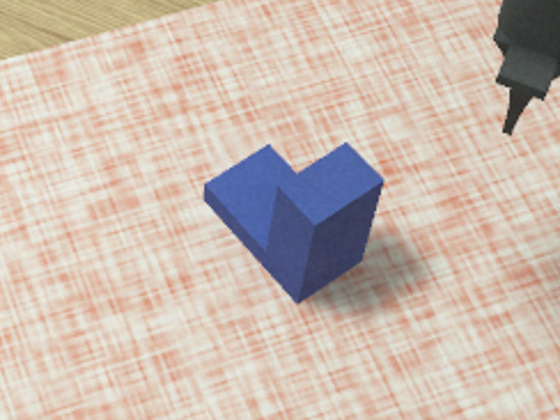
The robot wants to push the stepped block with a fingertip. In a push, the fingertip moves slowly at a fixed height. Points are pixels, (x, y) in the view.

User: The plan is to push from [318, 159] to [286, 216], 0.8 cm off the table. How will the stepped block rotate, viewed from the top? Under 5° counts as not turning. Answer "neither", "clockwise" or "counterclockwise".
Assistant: counterclockwise
